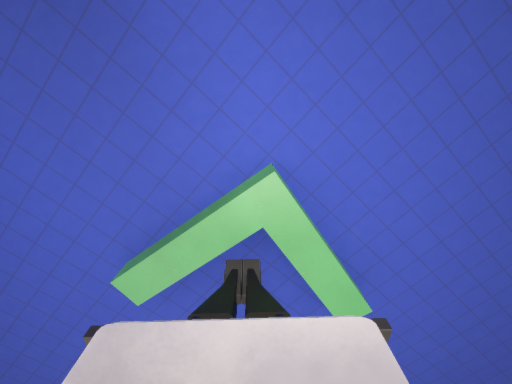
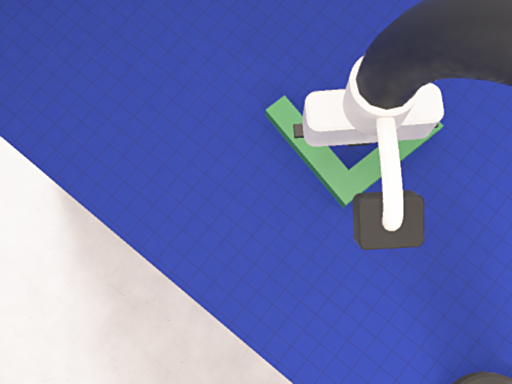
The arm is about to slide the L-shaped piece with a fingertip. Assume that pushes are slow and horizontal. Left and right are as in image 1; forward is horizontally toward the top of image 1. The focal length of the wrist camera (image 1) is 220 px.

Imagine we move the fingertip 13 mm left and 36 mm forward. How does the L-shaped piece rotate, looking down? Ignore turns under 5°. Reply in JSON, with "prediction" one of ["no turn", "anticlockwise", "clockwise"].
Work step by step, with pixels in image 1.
The push goes from (243, 263) to (219, 211).
In image 1, it goes mostly up.
The center of mass is at (254, 249). Projected to the push's height, it's at (254, 254).
The push's line passes left of the center of mass.
Pushing up, left of the center of mass, turns it clockwise.
Answer: {"prediction": "clockwise"}

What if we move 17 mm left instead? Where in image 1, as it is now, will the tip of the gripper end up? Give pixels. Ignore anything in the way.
(216, 263)

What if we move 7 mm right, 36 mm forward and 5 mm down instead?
(254, 208)

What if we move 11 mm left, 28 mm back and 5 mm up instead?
(227, 303)

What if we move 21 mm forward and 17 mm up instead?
(241, 250)
